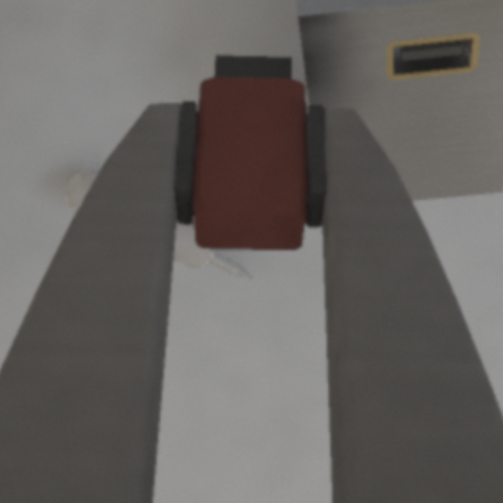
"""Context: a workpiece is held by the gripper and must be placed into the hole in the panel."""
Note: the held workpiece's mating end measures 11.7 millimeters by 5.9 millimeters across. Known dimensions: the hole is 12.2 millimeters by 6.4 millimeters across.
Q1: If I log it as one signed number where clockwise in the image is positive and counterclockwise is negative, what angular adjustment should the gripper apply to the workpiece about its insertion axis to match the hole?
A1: -9°

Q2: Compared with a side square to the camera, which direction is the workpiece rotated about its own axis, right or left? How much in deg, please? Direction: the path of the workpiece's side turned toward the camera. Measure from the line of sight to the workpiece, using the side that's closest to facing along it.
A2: 0°

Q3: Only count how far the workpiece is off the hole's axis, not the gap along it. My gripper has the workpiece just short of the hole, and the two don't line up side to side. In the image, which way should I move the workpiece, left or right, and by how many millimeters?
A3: Right, 28 mm

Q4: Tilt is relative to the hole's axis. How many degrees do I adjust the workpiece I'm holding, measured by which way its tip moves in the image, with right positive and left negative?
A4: -2°

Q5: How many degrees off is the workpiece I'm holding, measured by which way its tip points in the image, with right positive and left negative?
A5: 2°
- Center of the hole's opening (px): (432, 57)
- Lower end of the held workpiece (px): (253, 68)
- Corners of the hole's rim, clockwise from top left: (392, 46), (473, 37), (470, 67), (393, 75)
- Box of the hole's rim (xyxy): [392, 37, 473, 75]
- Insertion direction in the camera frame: [-0.03, -0.78, 0.62]
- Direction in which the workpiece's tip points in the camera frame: [0.01, -0.79, 0.62]

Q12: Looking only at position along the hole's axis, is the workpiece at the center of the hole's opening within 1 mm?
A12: Yes
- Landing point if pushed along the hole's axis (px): (253, 66)
